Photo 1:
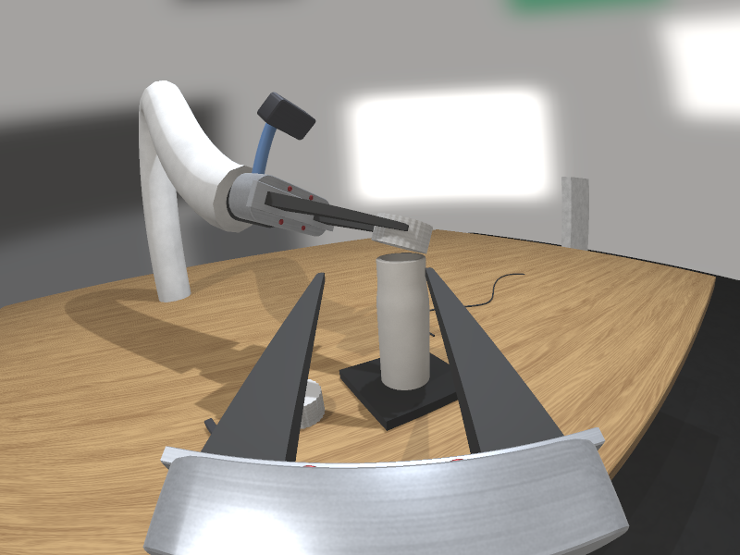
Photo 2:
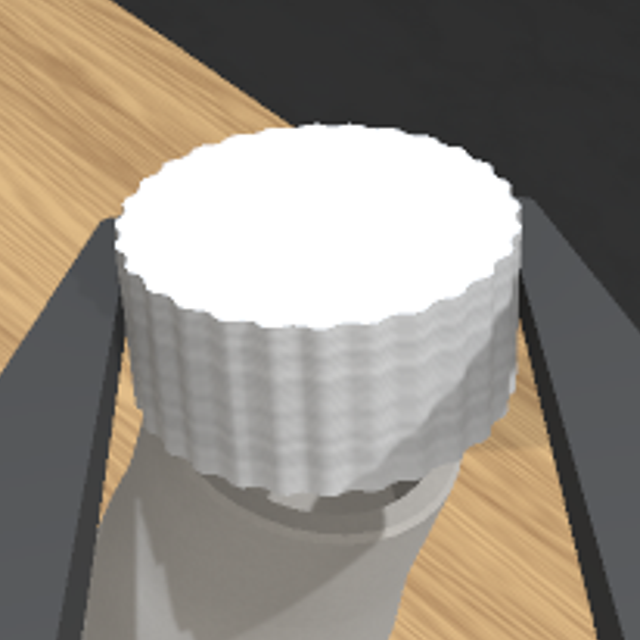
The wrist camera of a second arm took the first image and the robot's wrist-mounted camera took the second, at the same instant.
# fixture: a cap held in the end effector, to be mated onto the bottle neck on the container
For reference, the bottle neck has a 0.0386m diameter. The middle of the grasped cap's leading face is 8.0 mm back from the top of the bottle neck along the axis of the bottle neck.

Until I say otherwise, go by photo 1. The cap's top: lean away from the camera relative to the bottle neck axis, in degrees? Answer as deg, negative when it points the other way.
+12
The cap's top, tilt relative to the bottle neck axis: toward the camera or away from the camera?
Away
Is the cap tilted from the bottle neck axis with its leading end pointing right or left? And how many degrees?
Left, 17°
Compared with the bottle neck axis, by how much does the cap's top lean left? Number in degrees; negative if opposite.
-17
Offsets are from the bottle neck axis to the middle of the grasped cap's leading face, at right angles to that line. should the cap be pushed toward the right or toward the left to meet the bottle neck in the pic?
toward the right
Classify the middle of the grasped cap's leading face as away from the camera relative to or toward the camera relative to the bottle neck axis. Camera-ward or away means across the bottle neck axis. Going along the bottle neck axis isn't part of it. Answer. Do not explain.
Away
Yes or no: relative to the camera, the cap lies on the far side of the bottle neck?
Yes
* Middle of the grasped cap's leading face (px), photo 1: (398, 246)
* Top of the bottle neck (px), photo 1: (400, 257)
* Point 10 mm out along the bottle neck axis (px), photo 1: (400, 244)
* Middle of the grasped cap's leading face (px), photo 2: (324, 370)
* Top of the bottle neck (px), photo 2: (312, 406)
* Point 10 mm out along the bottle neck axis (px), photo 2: (334, 350)
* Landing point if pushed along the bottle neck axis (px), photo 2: (307, 414)
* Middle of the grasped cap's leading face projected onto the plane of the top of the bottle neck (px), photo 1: (399, 256)
